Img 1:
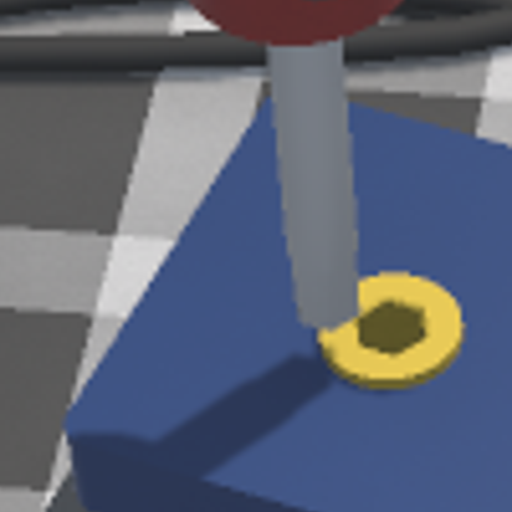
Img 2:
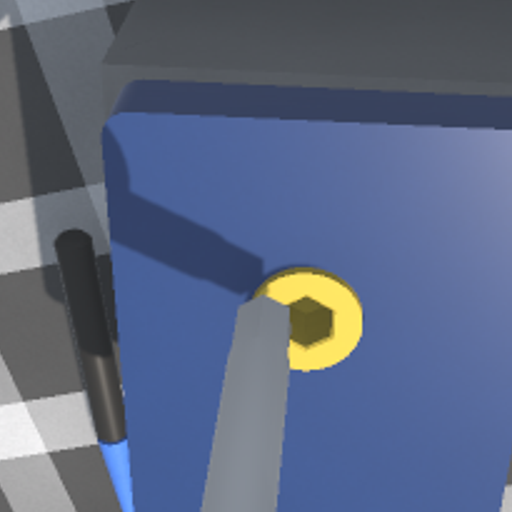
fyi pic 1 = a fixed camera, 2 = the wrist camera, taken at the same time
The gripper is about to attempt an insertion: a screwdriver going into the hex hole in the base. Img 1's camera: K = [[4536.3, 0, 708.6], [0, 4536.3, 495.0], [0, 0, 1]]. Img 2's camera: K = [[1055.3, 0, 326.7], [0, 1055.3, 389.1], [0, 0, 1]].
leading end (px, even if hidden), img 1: x=327, y=308
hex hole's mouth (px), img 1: x=390, y=326
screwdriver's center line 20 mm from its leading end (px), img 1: x=316, y=179
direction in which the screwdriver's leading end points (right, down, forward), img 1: [-0.01, 0.63, 0.77]
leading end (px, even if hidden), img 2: x=265, y=317
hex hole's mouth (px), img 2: x=305, y=323
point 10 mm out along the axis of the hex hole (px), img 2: x=303, y=365
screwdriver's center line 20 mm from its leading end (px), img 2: x=251, y=414
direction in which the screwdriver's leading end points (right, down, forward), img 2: [0.03, -0.60, 0.80]
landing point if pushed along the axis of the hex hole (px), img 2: x=267, y=292
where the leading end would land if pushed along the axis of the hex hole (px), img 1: x=331, y=348

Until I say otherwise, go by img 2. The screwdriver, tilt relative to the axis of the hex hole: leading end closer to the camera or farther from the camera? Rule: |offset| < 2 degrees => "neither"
neither

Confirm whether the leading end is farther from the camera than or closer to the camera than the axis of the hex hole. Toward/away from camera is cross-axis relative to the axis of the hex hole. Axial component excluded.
closer

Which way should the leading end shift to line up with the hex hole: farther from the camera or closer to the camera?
farther

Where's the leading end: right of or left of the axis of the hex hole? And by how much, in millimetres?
5.4 mm left

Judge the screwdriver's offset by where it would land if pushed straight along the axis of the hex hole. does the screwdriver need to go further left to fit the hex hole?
no

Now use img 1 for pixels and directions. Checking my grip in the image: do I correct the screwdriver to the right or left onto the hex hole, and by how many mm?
Right, 6.5 mm

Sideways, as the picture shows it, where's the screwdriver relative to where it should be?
Too far left
